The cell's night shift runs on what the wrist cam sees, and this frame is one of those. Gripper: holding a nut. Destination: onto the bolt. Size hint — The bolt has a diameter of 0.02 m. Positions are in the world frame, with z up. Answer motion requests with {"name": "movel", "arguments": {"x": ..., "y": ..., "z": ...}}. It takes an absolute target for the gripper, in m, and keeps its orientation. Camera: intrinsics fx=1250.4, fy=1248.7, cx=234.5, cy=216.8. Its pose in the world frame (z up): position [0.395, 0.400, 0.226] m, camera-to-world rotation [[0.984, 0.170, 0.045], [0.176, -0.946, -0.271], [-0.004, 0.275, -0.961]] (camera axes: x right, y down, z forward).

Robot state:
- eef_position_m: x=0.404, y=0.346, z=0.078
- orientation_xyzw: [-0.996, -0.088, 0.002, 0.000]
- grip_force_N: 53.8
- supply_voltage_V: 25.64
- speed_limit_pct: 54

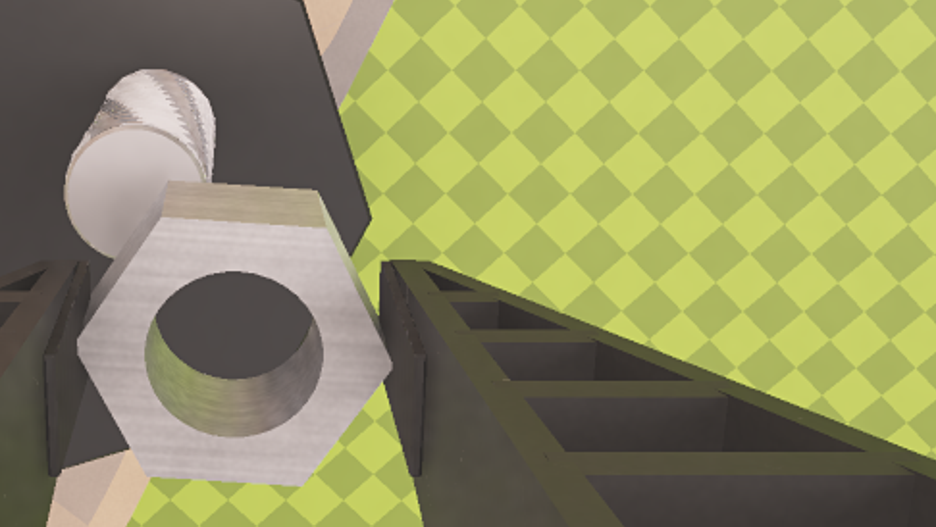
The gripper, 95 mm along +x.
{"name": "movel", "arguments": {"x": 0.499, "y": 0.346, "z": 0.078}}
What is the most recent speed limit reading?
54%
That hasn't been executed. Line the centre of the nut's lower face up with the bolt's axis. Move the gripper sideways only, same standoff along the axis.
{"name": "movel", "arguments": {"x": 0.389, "y": 0.355, "z": 0.078}}
